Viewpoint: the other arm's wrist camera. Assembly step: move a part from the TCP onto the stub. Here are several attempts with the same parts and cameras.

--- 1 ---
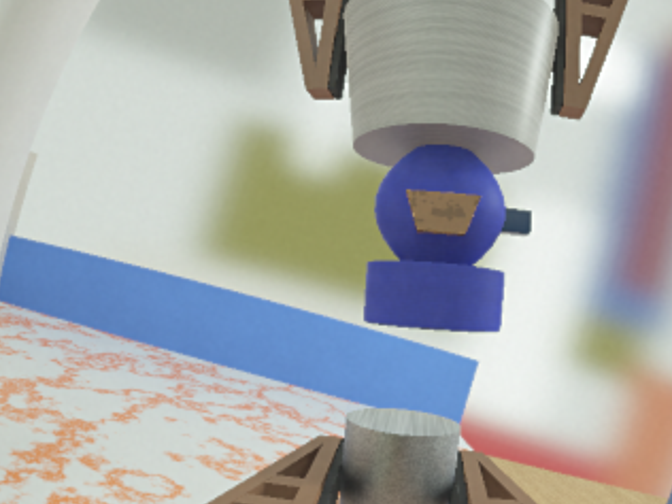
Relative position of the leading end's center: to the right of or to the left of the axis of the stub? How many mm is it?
3.2 mm right
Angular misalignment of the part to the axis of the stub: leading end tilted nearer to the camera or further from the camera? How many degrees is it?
1° further
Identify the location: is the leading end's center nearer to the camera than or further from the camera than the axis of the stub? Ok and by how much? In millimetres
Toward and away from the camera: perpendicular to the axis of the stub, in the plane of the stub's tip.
4.4 mm further
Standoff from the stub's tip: 16.9 mm

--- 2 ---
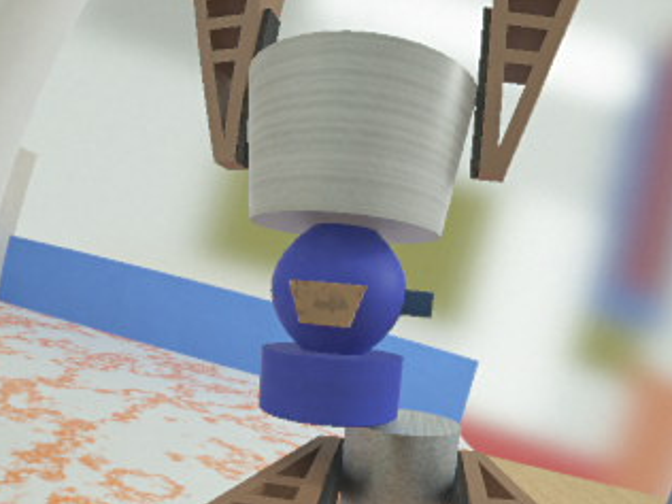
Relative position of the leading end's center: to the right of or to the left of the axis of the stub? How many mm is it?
13.5 mm left
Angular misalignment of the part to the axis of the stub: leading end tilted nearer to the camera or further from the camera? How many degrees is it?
0°
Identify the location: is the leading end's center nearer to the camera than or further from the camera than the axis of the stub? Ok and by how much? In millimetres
1.2 mm further
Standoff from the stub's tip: 0.4 mm

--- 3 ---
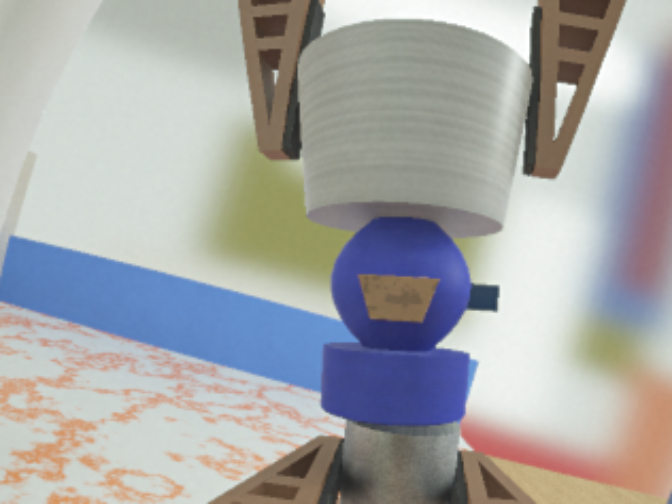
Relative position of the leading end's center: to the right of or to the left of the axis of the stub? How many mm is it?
2.1 mm left
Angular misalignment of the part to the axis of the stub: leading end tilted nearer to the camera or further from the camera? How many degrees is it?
0°
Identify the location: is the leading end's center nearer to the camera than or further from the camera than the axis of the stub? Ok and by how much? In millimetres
1.9 mm nearer
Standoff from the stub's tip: 2.1 mm

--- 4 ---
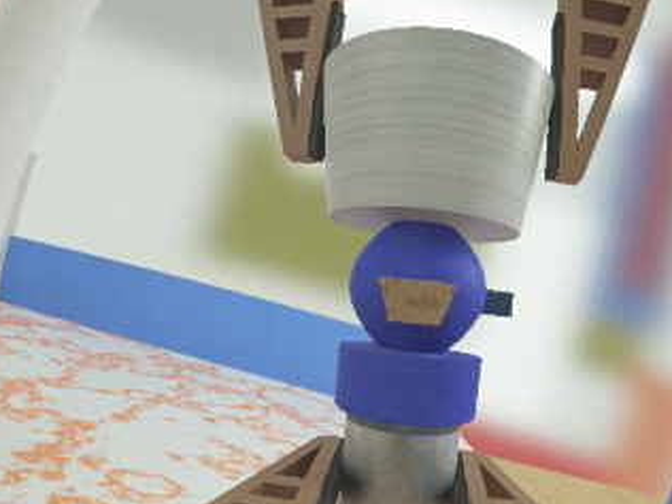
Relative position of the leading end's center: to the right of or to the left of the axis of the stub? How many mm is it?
0.0 mm
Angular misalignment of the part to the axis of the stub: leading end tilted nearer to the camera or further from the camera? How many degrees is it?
0°
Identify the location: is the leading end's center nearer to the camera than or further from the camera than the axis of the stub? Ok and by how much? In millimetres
0.0 mm
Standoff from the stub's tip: 2.0 mm

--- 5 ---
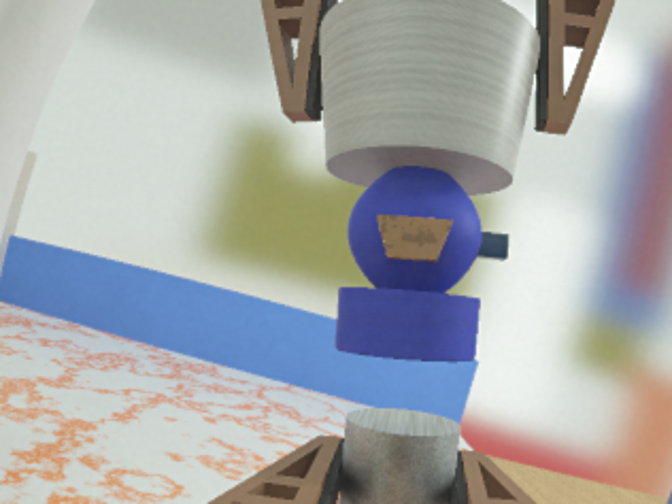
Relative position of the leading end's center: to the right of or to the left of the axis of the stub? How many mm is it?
1.0 mm left
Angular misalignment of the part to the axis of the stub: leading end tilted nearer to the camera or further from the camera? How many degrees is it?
0°
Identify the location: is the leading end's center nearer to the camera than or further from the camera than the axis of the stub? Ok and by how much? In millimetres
1.8 mm further
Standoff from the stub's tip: 11.7 mm

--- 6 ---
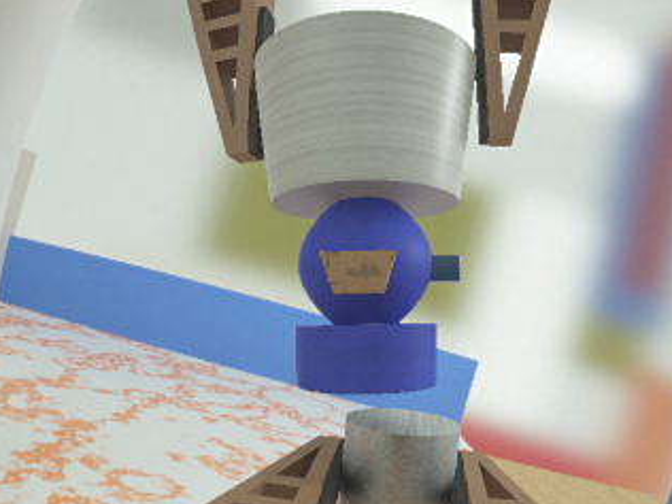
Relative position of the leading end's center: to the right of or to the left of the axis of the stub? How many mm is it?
7.1 mm left
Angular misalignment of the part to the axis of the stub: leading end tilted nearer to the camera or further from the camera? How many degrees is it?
1° nearer
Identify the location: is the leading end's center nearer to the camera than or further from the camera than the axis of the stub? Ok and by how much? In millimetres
1.4 mm further
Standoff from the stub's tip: 5.5 mm

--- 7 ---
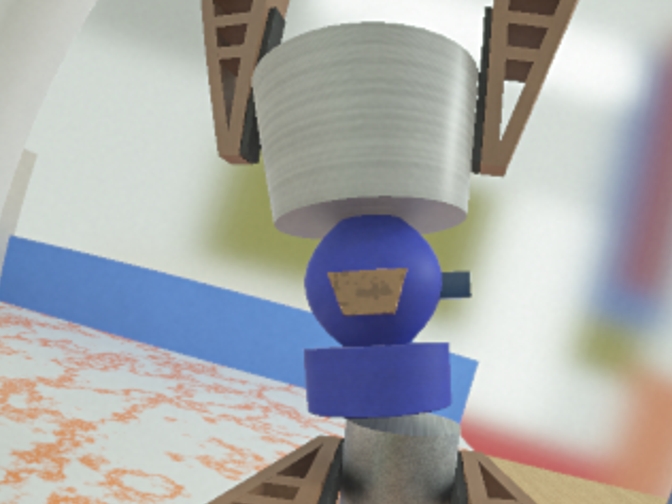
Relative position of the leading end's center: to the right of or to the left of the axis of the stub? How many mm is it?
4.4 mm left
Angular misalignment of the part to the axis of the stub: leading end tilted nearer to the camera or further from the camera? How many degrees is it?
3° nearer
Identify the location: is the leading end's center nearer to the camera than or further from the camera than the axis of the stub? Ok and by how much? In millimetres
1.6 mm nearer
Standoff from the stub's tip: 2.3 mm

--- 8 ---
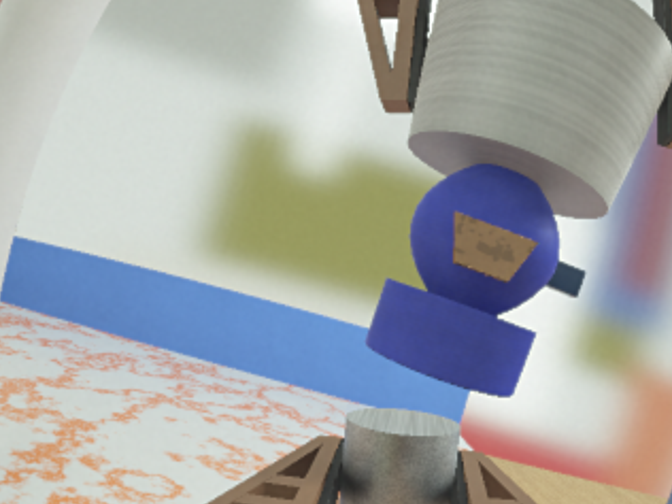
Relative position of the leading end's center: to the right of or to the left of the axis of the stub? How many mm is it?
4.9 mm right
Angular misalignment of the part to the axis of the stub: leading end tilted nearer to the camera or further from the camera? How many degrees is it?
2° further
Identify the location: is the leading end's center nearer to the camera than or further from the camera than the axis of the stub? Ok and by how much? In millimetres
8.0 mm nearer
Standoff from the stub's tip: 10.8 mm
